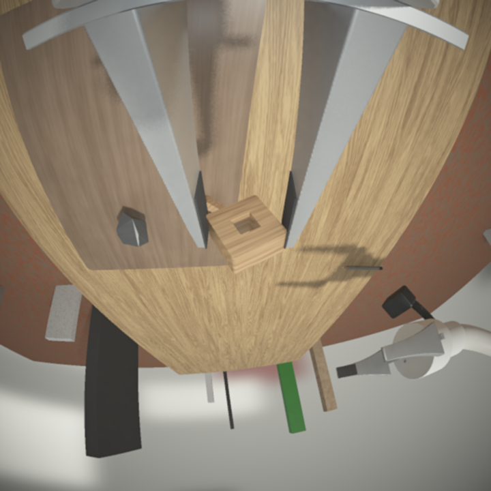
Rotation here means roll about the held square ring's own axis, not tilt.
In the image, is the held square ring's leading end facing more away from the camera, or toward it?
away

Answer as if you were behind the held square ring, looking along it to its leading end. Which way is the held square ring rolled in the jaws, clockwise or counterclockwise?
counterclockwise

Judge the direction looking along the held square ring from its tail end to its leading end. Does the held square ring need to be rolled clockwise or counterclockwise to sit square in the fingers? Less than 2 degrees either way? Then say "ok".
clockwise

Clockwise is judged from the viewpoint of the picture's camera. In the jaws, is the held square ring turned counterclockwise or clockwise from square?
counterclockwise
